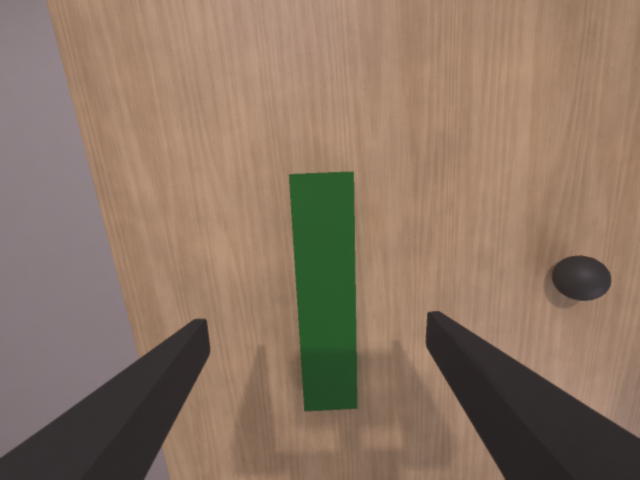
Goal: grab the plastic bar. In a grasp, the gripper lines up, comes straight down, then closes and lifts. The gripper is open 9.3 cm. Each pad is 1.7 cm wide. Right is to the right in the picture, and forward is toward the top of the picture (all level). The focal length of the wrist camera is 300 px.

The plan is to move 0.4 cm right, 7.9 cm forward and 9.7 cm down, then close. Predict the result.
The fingers miss it, and close on air.
